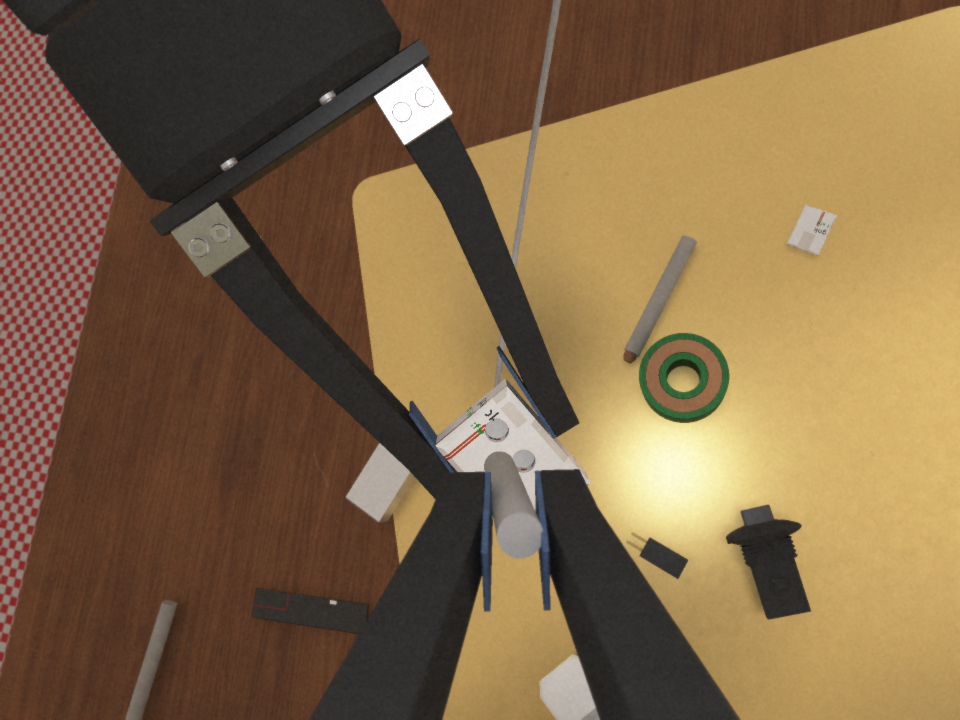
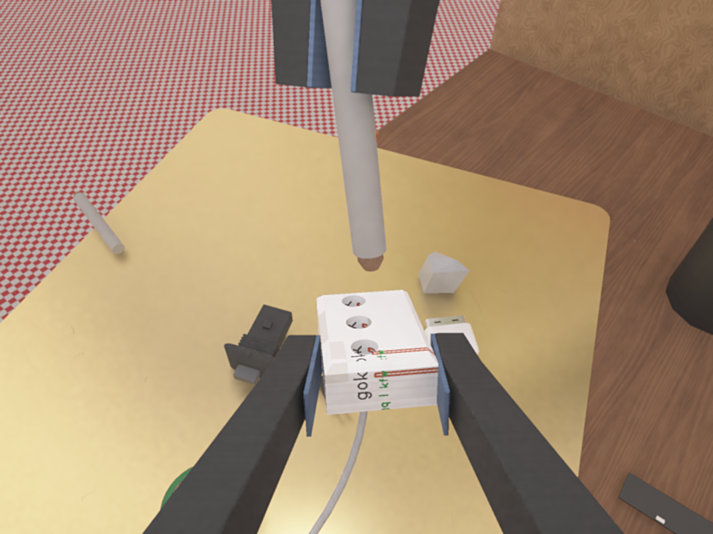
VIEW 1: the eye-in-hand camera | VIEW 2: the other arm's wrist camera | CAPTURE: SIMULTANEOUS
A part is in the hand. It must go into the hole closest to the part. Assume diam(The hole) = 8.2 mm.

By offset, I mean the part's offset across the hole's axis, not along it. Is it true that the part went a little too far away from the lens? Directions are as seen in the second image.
Yes
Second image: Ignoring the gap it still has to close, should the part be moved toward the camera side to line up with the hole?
Yes
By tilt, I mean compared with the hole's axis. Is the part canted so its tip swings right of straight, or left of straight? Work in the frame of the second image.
Right
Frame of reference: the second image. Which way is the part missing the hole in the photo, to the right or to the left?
It's missing it to the right.
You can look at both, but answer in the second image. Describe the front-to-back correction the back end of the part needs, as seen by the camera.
Leaning away from the camera
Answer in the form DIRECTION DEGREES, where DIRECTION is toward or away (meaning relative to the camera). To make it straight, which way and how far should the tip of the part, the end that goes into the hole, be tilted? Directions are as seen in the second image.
toward 5
